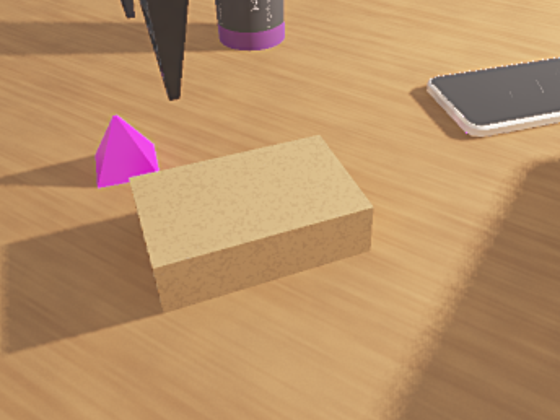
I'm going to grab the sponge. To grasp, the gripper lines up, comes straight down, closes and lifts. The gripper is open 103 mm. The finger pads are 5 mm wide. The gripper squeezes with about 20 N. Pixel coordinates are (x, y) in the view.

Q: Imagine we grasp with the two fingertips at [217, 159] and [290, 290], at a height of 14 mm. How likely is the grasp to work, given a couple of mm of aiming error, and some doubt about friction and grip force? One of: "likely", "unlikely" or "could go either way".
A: likely
